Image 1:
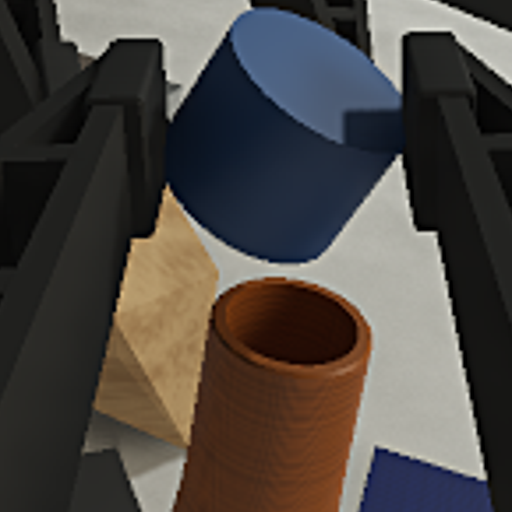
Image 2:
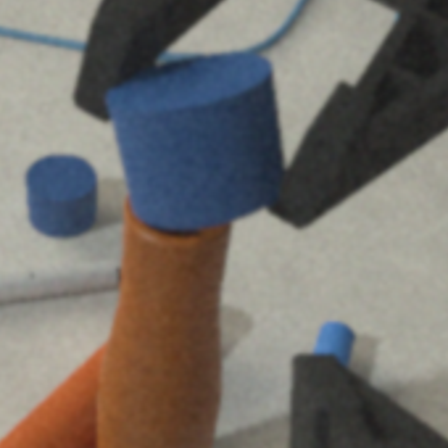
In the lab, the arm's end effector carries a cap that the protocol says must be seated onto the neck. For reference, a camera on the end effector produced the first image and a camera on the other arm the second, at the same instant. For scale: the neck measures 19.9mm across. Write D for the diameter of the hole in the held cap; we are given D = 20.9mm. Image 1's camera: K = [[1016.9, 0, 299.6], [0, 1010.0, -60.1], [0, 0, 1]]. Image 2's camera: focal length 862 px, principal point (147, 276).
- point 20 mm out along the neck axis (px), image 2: (189, 114)
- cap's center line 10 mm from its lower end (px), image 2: (198, 134)
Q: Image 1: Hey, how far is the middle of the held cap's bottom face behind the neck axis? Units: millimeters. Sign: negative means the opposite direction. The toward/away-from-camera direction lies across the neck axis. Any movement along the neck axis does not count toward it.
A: 7.4
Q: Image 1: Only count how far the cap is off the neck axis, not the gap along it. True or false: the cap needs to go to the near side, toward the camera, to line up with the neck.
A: True
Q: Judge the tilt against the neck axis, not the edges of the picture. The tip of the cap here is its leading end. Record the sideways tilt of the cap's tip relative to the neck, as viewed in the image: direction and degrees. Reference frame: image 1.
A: Left, 22°
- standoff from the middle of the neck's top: 12.8 mm
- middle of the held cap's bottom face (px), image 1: (246, 186)
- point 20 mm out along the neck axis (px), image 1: (320, 172)
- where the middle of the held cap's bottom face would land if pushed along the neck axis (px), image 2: (201, 249)
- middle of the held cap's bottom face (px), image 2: (209, 193)
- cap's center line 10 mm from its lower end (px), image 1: (286, 129)
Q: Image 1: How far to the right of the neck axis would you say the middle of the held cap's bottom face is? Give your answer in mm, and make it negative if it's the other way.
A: -8.5
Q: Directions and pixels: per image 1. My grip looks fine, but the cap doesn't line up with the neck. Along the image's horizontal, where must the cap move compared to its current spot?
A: To the right of it.
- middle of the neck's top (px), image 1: (292, 322)
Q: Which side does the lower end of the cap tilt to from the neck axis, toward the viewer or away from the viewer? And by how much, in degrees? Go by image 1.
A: 8° away
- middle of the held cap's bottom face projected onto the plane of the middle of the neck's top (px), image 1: (231, 276)
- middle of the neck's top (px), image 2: (179, 205)
